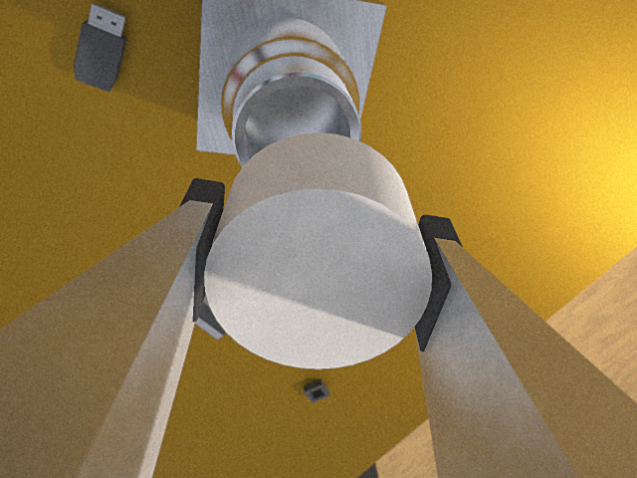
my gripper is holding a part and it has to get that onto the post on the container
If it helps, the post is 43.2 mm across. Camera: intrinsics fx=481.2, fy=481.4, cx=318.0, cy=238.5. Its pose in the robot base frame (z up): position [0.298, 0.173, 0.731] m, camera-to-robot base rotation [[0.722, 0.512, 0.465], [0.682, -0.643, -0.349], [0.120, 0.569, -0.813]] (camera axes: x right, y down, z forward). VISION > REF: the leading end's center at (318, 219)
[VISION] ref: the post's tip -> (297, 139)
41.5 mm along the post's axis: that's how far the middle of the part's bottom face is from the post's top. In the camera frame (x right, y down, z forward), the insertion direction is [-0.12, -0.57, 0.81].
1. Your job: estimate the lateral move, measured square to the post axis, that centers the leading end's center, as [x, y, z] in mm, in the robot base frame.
[-4.9, 2.7, 0.0]
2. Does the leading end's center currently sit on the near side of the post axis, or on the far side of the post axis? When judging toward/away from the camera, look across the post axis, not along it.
far side
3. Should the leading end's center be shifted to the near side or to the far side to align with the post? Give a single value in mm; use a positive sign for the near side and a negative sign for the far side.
+5.5
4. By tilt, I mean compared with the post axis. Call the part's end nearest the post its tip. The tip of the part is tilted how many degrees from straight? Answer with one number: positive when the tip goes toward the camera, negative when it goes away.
-3.4°
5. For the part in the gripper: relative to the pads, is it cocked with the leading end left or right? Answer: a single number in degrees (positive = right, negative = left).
0.0
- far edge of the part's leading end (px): (332, 289)
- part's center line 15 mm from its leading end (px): (318, 251)
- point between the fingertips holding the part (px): (318, 231)
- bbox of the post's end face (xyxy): [234, 76, 359, 193]
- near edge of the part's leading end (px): (300, 133)
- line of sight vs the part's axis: 30.5°
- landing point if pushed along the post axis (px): (303, 153)
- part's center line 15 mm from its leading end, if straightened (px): (325, 252)
